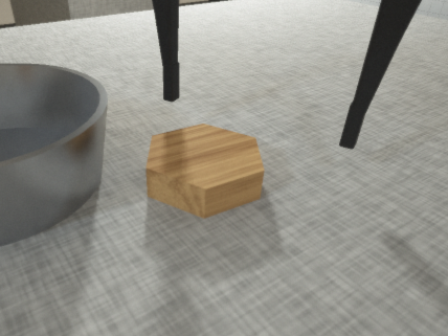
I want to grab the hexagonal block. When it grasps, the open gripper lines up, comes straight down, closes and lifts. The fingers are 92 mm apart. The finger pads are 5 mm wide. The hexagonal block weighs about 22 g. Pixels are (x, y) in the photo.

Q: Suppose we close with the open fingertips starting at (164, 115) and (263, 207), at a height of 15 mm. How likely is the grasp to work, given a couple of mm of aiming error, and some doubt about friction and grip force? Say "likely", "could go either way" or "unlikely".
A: could go either way
